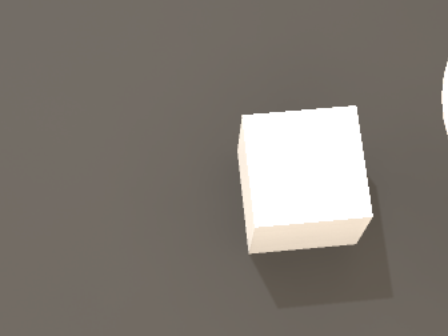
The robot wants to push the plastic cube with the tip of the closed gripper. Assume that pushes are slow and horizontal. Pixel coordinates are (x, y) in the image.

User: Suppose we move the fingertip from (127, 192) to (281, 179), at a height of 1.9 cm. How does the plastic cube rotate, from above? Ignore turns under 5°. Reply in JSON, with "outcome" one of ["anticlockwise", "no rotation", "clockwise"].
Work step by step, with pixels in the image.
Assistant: In the image, it goes mostly right.
The center of mass is at (300, 181). Projected to the push's height, it's at (302, 177).
The push's line passes through the center of mass.
Pushing right, through the center of mass, slides it with almost no turn.
Answer: {"outcome": "no rotation"}
